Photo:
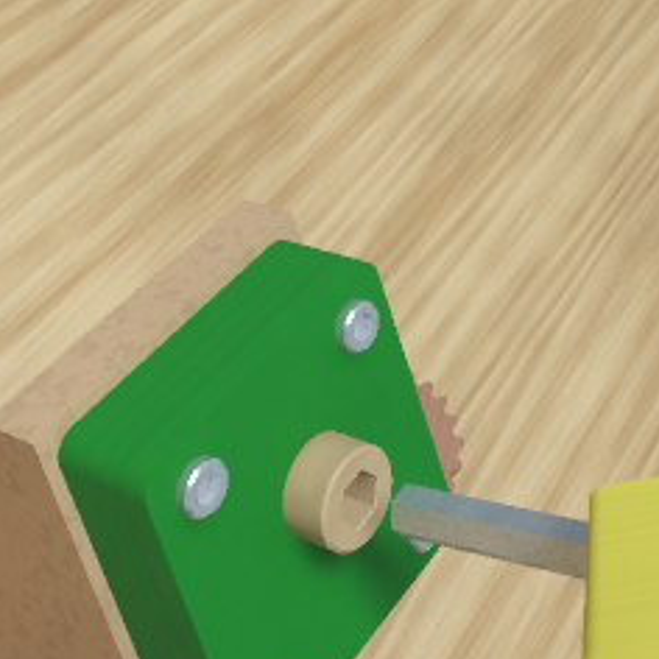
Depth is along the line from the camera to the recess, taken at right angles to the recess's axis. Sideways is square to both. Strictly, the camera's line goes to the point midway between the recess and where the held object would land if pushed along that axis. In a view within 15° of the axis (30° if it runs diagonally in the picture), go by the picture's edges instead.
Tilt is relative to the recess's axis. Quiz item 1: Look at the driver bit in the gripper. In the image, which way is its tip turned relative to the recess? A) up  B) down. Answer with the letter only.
B
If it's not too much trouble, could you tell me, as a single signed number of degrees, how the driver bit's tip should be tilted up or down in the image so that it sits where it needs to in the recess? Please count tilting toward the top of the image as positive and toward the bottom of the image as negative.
+6°
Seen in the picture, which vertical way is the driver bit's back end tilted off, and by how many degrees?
Up, 6°
